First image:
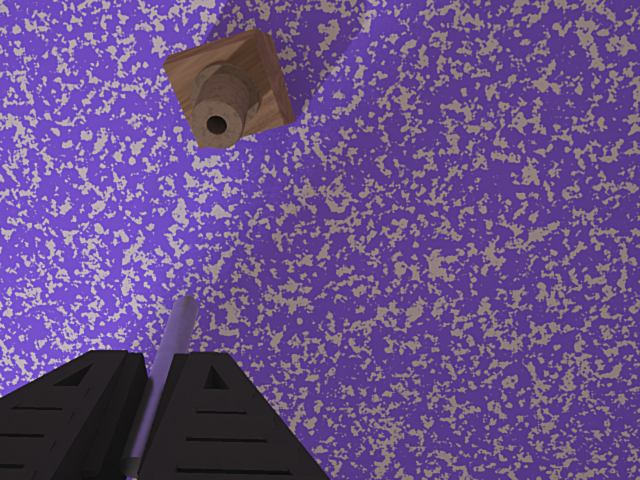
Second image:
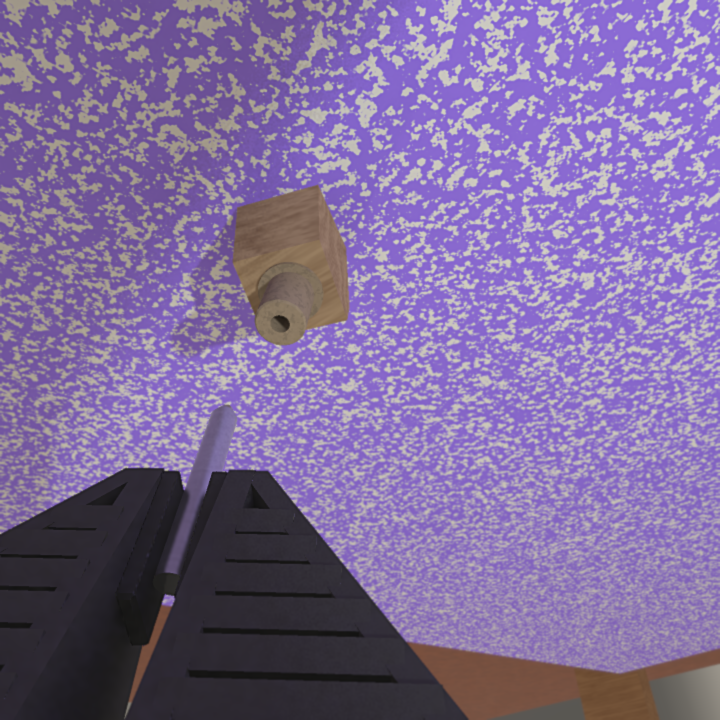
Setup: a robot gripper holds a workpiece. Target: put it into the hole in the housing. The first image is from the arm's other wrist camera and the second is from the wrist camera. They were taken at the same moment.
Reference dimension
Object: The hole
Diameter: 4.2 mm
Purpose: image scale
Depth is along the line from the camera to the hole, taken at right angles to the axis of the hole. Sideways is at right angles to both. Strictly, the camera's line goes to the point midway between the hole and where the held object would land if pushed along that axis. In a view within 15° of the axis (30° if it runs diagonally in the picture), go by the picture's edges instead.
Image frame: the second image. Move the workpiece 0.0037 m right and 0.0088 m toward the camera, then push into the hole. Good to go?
No. That move goes the wrong way. Swing the workpiece's rear end 2° left, pivoting on its leading end. Move the workpiece 0.0037 m right and 0.0088 m away from the camera. Then slide it straight in.

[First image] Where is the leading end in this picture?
[189, 298]

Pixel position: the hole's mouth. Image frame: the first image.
[216, 125]

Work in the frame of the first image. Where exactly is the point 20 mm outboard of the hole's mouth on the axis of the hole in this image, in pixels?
[202, 172]

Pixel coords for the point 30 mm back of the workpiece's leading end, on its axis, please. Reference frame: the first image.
[140, 452]

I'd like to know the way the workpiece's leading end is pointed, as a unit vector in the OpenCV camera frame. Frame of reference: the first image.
[0.03, -0.55, 0.83]

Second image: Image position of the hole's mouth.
[280, 323]

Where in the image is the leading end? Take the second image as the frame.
[227, 408]

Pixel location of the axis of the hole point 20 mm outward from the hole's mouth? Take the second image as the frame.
[262, 374]

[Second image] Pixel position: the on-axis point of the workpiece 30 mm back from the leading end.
[175, 568]

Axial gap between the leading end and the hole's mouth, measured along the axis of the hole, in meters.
0.0440 m

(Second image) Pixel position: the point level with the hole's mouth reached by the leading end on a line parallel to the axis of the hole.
[276, 283]

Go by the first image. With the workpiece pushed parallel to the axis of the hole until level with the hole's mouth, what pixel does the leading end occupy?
[221, 166]
